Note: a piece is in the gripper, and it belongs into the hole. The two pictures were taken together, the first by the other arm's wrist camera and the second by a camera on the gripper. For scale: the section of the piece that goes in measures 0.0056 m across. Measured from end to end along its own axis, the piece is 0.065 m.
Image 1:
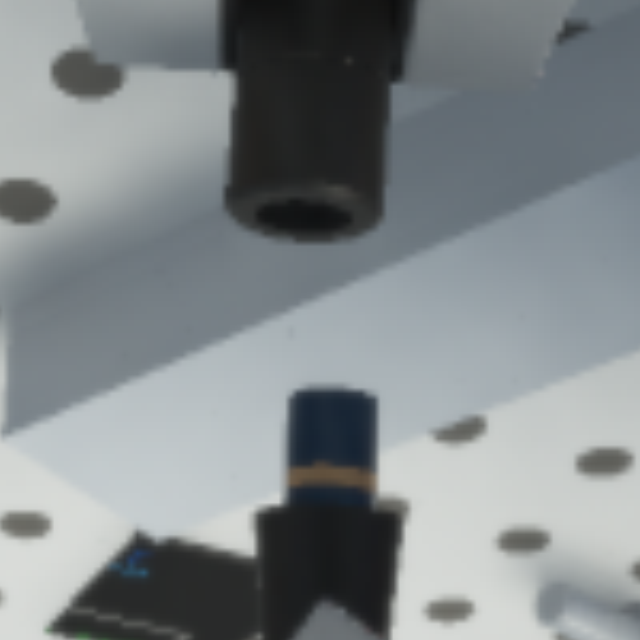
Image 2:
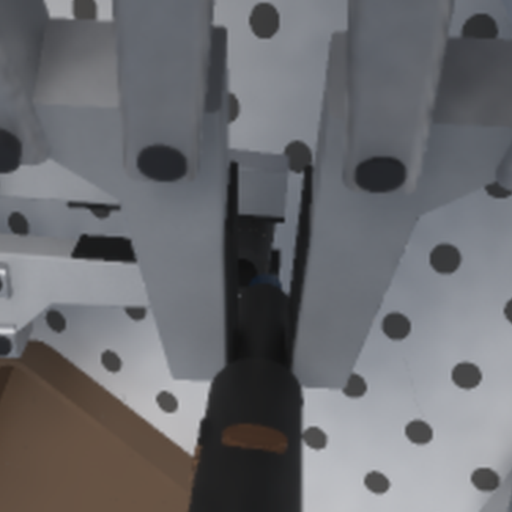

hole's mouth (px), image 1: [303, 217]
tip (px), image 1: [333, 397]
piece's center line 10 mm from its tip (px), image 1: [327, 561]
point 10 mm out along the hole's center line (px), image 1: [292, 375]
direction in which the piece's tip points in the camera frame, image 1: [0.05, -0.95, 0.31]
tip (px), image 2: [265, 288]
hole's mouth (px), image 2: [241, 273]
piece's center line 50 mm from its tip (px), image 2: [248, 472]
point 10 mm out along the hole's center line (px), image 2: [235, 299]
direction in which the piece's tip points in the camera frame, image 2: [0.08, -0.60, 0.80]
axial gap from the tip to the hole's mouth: 9.8 mm
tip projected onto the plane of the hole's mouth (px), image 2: [269, 262]
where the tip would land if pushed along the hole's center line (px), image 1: [342, 248]
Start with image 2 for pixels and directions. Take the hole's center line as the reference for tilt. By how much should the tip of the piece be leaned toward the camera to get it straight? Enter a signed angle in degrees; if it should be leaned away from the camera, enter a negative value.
2°
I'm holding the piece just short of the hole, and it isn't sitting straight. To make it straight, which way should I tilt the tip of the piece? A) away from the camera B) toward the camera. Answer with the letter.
B
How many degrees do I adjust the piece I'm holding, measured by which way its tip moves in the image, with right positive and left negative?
2°
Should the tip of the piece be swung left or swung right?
It should be swung right.
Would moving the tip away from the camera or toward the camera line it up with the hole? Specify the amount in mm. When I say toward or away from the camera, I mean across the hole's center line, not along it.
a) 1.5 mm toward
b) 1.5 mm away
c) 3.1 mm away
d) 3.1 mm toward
c
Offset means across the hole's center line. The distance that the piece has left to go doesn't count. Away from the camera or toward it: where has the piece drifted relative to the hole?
Toward it
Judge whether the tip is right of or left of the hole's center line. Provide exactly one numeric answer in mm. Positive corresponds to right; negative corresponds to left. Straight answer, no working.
4.8
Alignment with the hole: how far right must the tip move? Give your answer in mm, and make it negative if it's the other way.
-4.8
